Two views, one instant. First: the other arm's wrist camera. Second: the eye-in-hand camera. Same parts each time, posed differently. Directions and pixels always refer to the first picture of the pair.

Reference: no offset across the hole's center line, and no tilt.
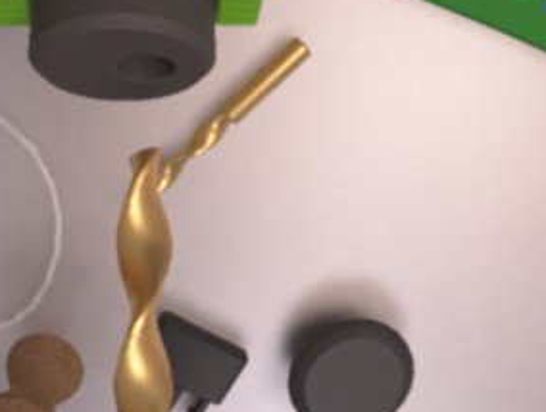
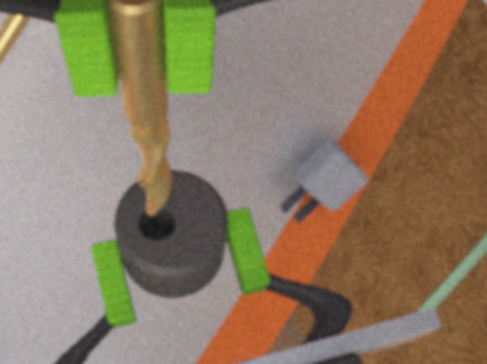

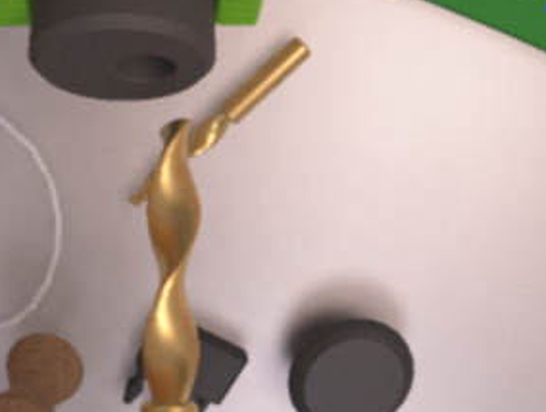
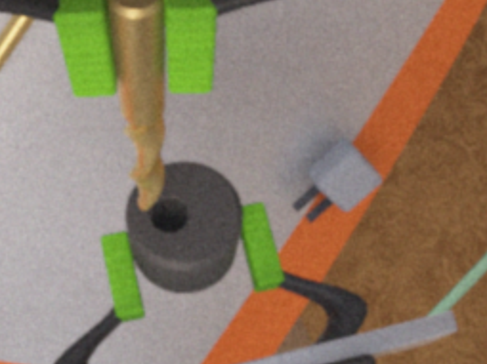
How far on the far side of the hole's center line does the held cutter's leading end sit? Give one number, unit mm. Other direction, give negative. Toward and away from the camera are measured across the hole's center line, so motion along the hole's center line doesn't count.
2.9

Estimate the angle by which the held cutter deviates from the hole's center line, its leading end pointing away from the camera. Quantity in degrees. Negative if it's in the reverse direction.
2
